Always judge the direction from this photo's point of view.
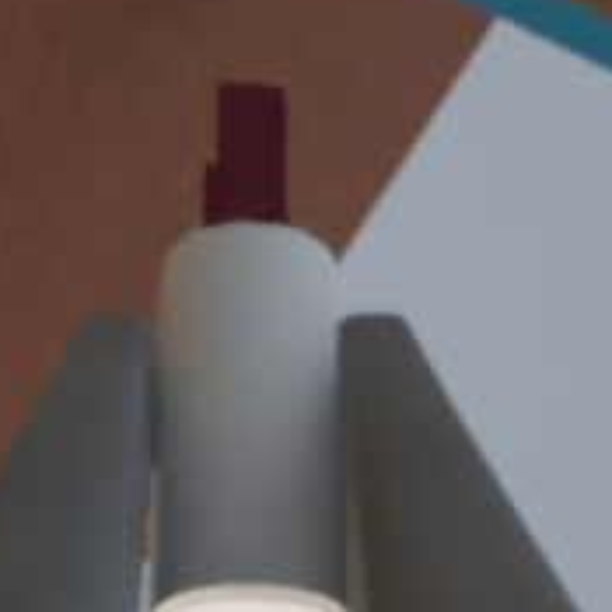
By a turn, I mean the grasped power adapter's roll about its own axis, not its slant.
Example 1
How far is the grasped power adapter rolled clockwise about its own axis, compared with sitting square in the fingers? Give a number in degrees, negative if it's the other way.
7

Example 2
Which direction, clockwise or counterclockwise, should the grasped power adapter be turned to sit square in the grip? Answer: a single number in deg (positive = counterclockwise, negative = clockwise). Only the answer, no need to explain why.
7
